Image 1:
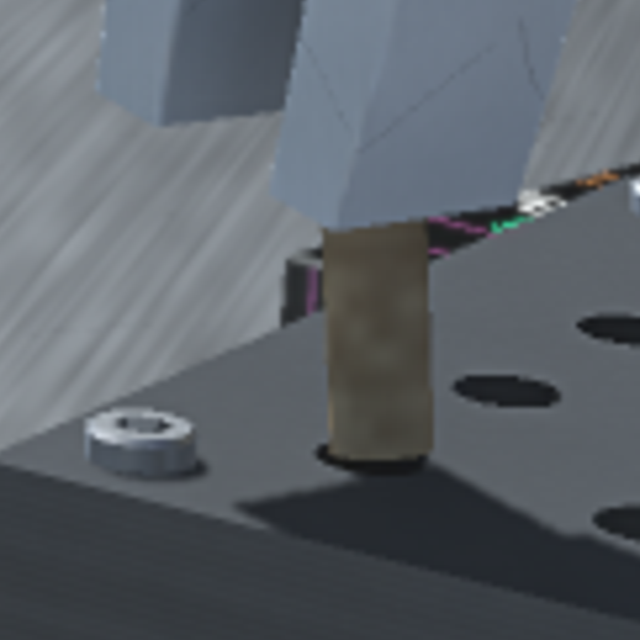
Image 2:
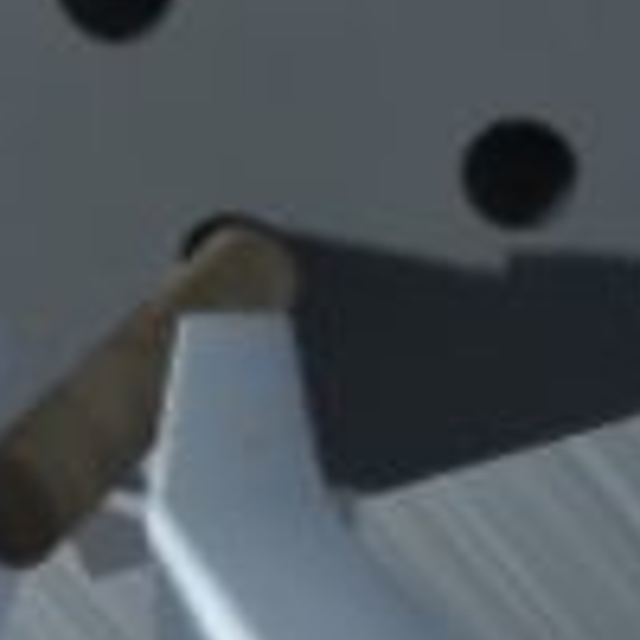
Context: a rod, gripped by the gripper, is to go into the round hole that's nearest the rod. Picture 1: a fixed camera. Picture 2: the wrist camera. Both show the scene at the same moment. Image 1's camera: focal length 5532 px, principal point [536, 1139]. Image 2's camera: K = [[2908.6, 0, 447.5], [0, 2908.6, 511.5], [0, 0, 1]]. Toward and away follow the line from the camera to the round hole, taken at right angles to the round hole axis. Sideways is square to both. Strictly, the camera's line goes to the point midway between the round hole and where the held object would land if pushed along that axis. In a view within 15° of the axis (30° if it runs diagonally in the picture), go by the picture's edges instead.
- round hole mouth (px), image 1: [373, 457]
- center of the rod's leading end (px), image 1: [382, 450]
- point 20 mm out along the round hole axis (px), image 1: [410, 46]
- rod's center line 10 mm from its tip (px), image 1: [374, 241]
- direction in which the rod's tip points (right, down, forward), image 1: [0.03, 0.95, 0.30]
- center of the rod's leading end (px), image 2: [247, 275]
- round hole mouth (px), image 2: [235, 268]
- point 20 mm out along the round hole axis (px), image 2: [145, 433]
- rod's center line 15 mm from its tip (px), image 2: [126, 394]
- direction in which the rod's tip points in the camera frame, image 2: [0.29, -0.42, 0.86]
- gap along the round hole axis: 1 mm
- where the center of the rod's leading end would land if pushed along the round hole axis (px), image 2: [249, 271]
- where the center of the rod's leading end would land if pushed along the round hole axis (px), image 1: [381, 462]
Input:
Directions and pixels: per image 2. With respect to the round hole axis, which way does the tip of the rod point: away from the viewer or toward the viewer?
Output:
toward
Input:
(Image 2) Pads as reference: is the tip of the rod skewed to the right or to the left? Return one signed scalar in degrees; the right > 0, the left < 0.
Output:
+18
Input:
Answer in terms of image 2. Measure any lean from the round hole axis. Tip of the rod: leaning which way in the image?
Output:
Right
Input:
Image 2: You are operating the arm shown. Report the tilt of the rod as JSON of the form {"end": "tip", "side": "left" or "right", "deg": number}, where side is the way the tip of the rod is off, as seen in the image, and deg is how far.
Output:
{"end": "tip", "side": "right", "deg": 8}
